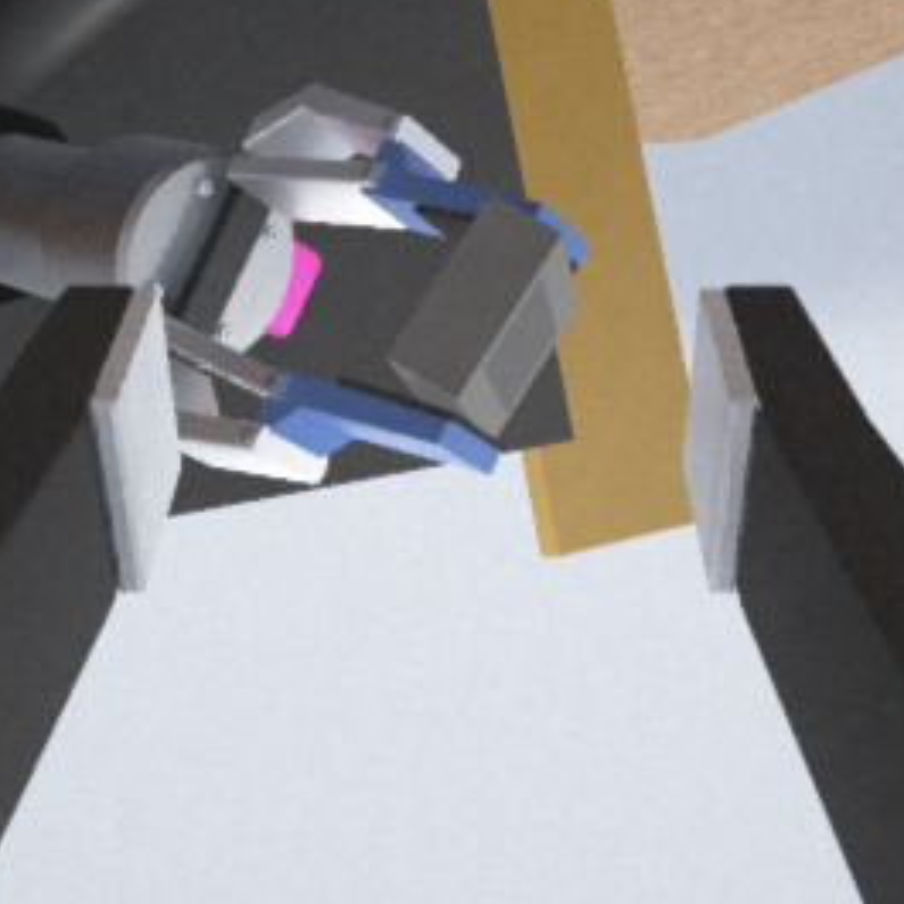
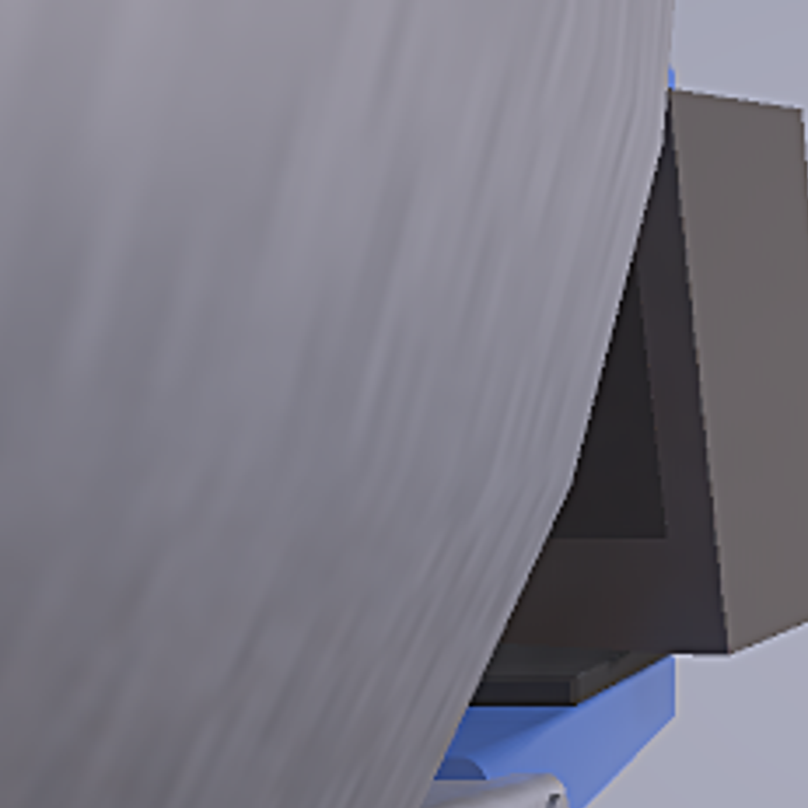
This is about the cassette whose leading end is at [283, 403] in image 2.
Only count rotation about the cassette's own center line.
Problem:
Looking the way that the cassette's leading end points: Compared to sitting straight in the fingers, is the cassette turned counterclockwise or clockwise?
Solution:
Counterclockwise
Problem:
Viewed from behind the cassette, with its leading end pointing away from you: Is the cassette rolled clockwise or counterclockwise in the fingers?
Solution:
Counterclockwise
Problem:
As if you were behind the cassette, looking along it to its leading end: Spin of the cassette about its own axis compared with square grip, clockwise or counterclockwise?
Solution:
Counterclockwise
